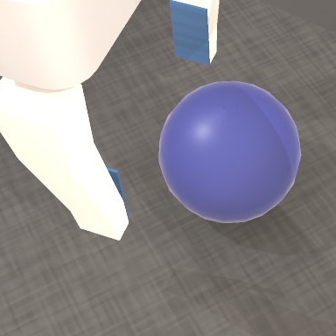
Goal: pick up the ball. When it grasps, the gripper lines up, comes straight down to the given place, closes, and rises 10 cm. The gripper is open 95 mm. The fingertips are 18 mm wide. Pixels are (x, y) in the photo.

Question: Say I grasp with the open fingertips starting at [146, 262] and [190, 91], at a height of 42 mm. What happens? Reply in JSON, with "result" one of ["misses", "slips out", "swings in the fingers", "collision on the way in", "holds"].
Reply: {"result": "collision on the way in"}
